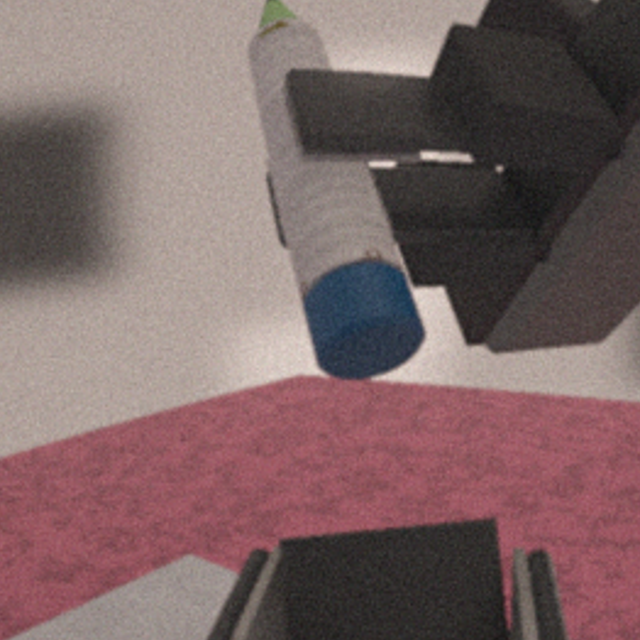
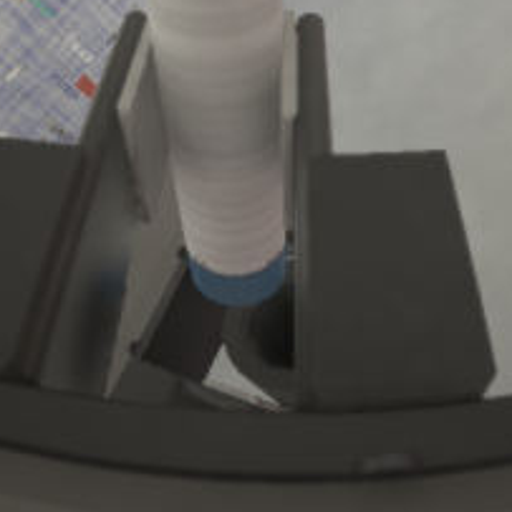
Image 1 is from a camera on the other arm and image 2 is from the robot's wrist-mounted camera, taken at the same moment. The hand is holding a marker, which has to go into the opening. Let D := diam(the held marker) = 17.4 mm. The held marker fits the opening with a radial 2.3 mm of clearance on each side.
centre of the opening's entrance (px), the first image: [387, 529]
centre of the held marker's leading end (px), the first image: [373, 354]
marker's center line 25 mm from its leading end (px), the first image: [336, 232]
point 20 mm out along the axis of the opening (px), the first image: [375, 398]
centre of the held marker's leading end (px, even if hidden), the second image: [239, 270]
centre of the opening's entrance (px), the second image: [294, 321]
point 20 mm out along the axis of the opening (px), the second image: [264, 285]
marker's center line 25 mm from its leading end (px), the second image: [230, 185]
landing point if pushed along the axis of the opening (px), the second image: [281, 320]
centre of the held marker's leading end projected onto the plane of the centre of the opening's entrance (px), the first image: [389, 529]

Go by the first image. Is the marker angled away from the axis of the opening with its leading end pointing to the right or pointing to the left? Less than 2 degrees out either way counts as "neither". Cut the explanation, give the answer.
right

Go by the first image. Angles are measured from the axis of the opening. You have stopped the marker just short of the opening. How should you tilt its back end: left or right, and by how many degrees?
Right, 11°

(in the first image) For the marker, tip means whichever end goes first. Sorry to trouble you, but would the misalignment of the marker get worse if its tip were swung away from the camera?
No

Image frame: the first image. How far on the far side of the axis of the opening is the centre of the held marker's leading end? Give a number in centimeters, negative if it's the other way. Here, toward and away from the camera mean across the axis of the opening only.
-0.30

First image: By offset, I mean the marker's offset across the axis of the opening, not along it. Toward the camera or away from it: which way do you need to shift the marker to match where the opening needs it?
Away

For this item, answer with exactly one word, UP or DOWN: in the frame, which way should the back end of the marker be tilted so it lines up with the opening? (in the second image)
DOWN

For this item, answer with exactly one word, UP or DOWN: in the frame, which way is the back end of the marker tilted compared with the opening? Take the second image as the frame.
UP
